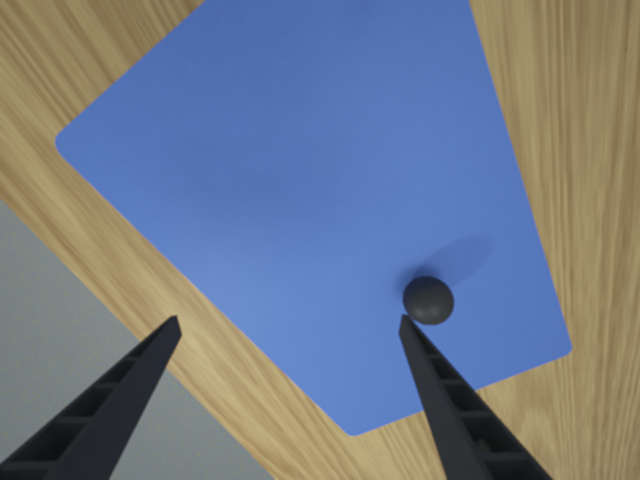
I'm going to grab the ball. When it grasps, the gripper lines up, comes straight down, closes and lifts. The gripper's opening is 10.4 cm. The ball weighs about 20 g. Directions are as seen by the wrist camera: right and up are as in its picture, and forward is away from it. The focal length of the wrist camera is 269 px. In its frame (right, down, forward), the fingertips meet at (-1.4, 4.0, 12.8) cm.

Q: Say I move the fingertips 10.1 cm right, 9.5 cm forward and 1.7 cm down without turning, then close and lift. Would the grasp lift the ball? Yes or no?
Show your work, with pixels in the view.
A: Open fingertips: (362, 309) and (487, 309)
Their height above the table: 2.4 cm
Way in: clear.
The fingers overlap it by 1.6 cm from their tips.
Width at the pads: 3.8 cm
Once gripped, the pads press on it about 10° from head-on.
Weight: about 20 g
Center of mass: (427, 300), 0.6 cm horizontally from the middle of where it's gripped
The pads can hold that.
Answer: Yes

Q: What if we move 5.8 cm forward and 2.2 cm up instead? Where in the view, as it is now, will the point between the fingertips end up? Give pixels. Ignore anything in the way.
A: (300, 265)

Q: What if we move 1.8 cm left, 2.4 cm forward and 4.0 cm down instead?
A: (262, 383)

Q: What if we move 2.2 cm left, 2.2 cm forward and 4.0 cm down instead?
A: (256, 385)

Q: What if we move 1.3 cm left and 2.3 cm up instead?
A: (263, 277)

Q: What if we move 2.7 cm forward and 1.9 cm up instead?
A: (296, 277)

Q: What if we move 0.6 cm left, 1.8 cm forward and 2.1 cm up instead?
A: (282, 274)

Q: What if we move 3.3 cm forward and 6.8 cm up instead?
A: (297, 193)

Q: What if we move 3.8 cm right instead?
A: (370, 324)
